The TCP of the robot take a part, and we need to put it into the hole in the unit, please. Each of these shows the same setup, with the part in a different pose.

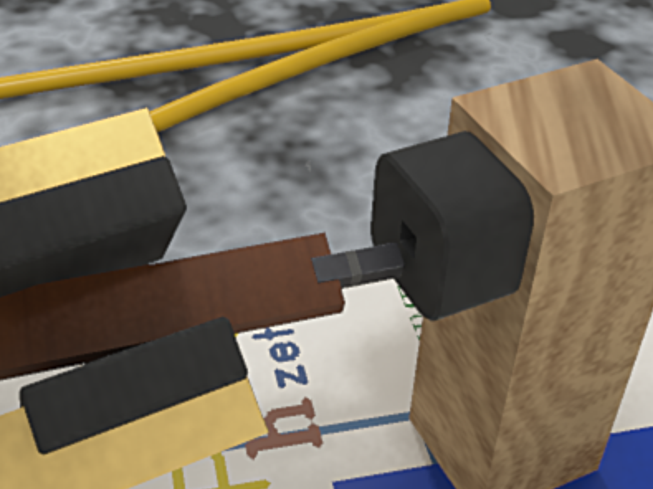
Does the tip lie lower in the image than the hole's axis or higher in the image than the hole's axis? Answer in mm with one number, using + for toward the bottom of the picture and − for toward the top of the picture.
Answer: 2
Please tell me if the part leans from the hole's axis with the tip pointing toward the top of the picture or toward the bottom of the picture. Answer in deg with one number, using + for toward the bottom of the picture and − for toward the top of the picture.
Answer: 7
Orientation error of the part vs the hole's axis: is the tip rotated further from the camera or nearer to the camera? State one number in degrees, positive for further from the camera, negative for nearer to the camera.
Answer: -8
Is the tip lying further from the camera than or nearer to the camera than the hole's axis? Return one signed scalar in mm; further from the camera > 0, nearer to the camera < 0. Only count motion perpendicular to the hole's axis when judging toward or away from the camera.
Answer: 2
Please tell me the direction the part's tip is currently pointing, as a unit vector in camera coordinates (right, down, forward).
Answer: [0.97, -0.17, 0.18]

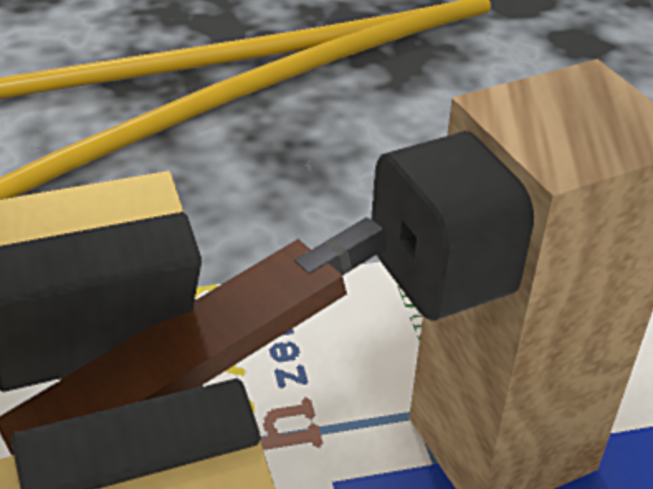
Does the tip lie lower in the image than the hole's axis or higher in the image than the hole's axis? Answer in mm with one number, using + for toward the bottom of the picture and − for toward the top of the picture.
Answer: -2
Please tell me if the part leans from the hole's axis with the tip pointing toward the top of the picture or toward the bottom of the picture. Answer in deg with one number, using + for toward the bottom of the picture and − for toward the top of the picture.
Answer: -13
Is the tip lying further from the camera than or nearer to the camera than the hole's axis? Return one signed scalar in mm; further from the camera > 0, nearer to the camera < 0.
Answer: 2
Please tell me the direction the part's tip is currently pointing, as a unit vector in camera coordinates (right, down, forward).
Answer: [0.82, -0.47, 0.33]

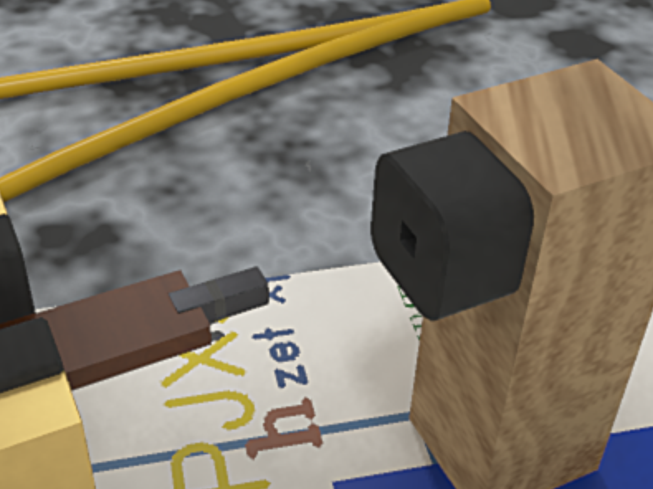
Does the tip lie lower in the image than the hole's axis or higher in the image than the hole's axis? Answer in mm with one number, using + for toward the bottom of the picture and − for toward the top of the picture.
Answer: 0
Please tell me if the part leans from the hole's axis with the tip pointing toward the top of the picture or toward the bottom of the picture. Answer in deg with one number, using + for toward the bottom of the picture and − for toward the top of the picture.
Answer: 0
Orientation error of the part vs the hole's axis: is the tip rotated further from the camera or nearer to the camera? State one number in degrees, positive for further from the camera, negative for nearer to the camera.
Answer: 0
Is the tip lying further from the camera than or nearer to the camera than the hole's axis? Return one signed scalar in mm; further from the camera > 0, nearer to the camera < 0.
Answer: 0
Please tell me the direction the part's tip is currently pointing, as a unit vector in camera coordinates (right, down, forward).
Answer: [0.91, -0.26, 0.33]

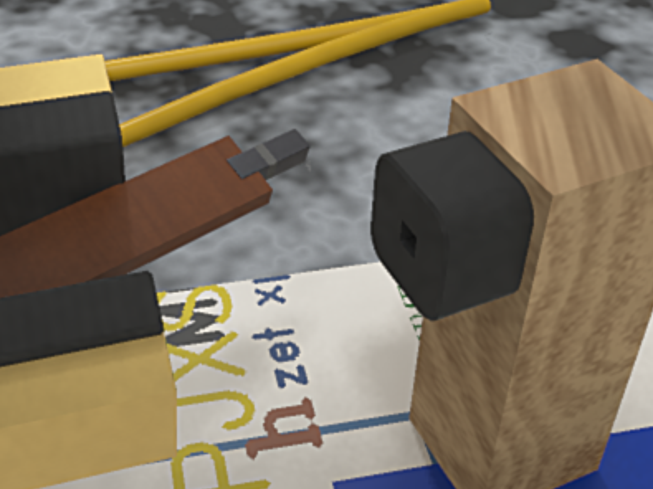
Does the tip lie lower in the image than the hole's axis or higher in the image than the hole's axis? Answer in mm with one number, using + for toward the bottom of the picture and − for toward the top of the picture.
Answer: -18
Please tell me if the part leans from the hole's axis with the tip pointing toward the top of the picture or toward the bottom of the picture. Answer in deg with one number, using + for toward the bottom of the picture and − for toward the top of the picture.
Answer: -9
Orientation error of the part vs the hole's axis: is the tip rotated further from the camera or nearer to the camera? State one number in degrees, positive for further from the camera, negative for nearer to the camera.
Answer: 10
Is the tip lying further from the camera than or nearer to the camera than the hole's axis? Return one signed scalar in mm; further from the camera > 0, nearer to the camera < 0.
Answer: 12
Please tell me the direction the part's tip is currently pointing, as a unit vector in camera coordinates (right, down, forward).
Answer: [0.78, -0.39, 0.48]

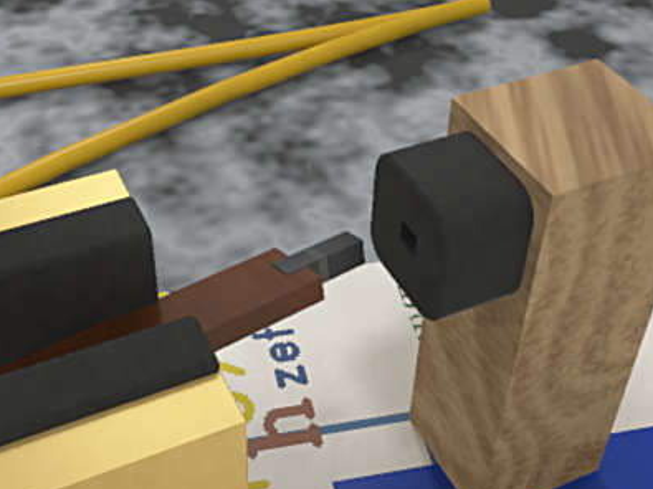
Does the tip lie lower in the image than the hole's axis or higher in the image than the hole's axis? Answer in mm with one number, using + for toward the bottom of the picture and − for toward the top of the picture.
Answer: -1
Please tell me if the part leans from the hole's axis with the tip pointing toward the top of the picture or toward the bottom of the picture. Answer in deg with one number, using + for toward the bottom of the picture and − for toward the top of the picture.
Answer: -6
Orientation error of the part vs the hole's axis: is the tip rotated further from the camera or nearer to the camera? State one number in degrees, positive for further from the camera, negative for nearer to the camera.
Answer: 8
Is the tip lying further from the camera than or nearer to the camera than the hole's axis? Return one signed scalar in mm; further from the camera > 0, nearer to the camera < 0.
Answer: 0
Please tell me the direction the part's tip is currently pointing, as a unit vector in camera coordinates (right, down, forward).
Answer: [0.82, -0.34, 0.46]

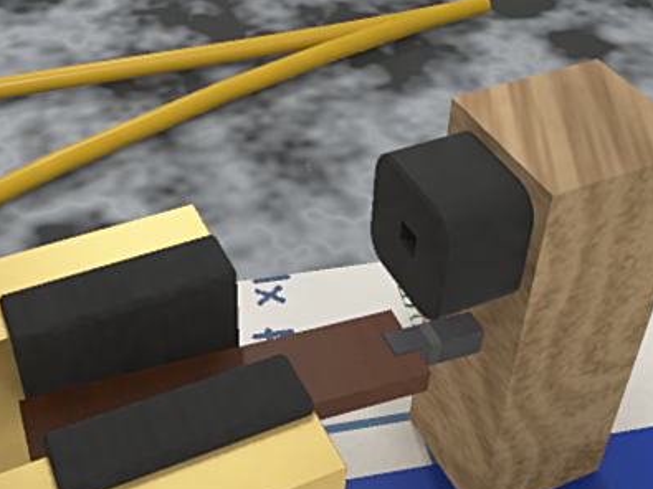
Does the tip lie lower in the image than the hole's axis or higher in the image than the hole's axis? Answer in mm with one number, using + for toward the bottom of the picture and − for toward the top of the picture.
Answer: 14
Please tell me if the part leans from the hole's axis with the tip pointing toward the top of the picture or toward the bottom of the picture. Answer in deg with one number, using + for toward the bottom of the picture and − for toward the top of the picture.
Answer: 5
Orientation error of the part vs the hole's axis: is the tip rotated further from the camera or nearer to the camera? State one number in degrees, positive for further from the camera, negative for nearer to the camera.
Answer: 0
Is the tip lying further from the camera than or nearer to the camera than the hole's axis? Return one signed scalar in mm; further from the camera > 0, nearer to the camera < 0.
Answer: -11
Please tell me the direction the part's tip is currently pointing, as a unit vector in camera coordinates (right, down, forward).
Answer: [0.93, -0.18, 0.32]

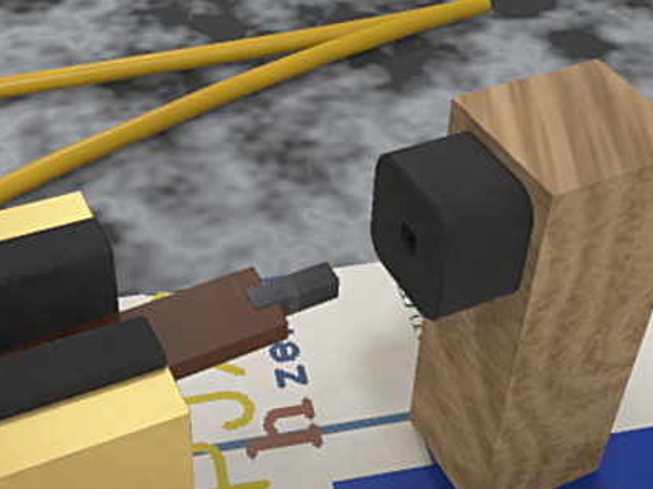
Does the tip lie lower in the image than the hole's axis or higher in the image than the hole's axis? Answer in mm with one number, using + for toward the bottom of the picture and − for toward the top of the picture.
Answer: 2
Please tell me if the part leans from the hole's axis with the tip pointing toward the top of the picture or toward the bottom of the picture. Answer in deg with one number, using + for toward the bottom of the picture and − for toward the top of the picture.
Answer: -2
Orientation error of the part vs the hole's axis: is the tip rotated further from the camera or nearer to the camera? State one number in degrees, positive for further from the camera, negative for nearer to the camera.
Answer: 1
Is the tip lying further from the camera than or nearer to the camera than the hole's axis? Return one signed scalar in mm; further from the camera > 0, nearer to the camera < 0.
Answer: 2
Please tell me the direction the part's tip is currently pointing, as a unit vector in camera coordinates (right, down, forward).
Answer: [0.89, -0.29, 0.35]

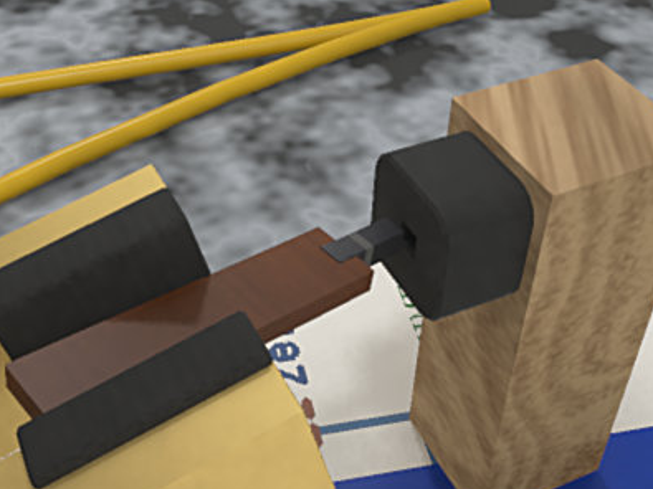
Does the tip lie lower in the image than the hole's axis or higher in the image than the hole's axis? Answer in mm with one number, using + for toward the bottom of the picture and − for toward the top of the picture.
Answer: -1
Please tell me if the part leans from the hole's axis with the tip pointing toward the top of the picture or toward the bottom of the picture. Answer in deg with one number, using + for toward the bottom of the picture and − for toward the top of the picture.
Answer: -6
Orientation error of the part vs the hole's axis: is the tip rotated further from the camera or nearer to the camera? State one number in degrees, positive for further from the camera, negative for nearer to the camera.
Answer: 17
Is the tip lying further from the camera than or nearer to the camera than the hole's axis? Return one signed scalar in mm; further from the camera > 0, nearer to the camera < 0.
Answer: 1
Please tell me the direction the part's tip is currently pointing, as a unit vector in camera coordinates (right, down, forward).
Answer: [0.75, -0.30, 0.59]
